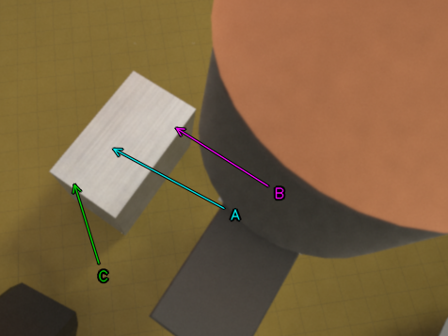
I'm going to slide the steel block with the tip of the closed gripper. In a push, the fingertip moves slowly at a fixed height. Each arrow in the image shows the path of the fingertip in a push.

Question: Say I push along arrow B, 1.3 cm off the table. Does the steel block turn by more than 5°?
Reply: Yes.
